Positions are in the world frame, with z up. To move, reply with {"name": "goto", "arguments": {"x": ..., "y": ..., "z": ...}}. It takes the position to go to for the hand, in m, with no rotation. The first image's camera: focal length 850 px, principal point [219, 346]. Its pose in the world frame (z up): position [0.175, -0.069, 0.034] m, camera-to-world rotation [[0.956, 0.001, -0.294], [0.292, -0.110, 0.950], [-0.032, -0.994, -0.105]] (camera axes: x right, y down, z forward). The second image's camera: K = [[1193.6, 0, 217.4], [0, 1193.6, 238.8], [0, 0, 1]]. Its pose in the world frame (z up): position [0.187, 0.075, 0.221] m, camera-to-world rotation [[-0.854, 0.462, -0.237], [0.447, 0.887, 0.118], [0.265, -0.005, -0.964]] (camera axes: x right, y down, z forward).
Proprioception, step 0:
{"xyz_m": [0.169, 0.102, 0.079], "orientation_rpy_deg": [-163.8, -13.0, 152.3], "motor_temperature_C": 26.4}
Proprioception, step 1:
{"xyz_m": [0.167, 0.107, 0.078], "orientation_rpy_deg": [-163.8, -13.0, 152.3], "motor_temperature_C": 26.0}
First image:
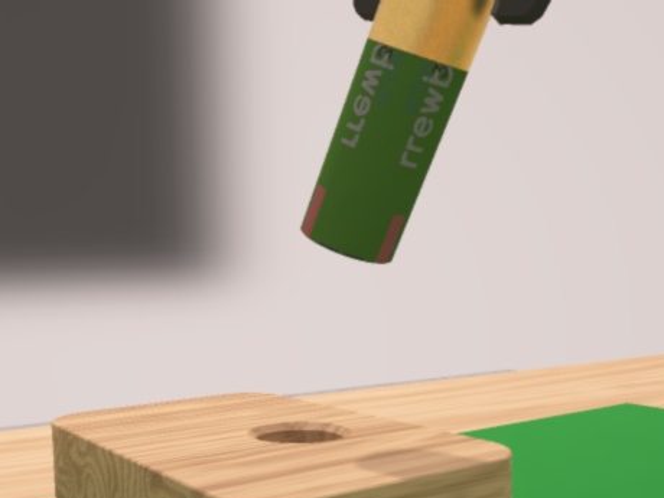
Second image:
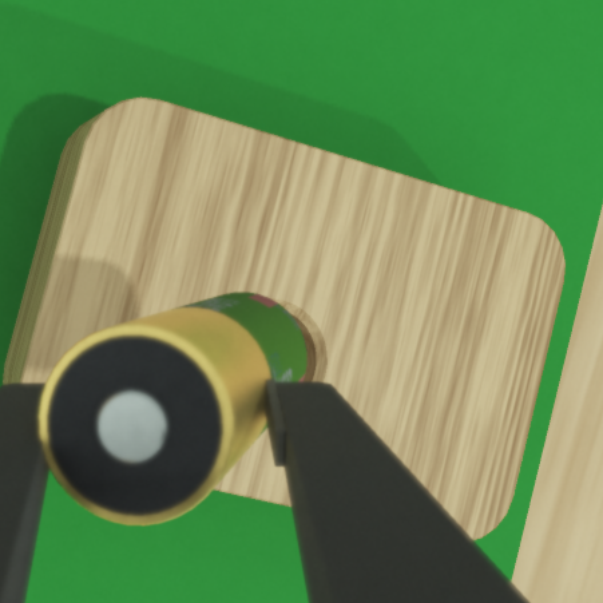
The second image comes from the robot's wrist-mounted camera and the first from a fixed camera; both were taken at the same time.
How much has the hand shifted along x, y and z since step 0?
[-0.002, 0.005, -0.001]
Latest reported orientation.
[-163.8, -13.0, 152.3]
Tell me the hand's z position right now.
0.078 m
